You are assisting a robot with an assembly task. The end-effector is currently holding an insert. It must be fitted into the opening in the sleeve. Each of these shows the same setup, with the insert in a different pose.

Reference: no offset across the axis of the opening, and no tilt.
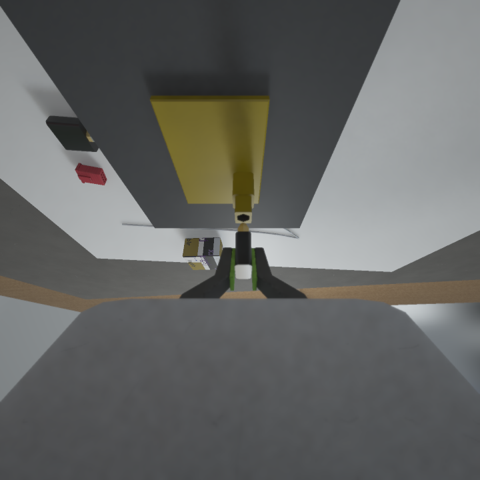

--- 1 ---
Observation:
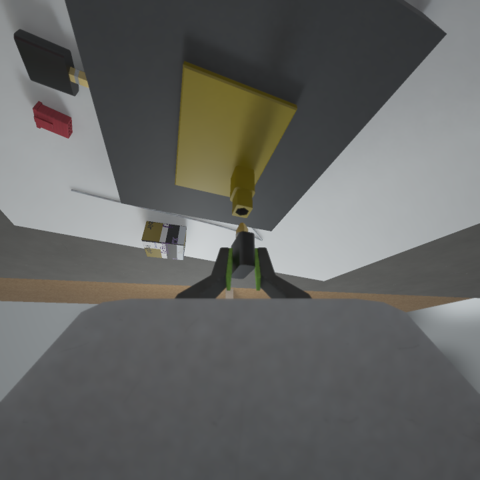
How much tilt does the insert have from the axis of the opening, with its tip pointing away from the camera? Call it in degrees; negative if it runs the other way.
0
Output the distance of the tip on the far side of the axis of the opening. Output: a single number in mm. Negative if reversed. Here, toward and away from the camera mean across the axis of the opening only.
0.0
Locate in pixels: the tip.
[242, 224]

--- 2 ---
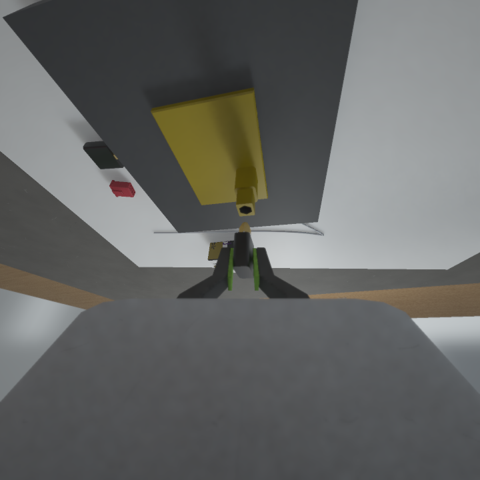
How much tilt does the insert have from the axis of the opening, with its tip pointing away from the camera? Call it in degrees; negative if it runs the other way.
-5
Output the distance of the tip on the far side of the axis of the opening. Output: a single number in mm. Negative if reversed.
-0.6
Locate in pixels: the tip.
[245, 223]

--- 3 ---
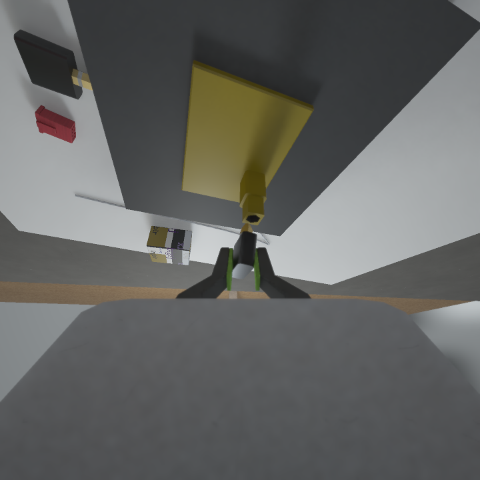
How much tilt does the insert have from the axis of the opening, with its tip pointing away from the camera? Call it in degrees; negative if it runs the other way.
2
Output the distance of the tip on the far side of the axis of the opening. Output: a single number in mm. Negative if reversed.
4.7
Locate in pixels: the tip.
[247, 224]
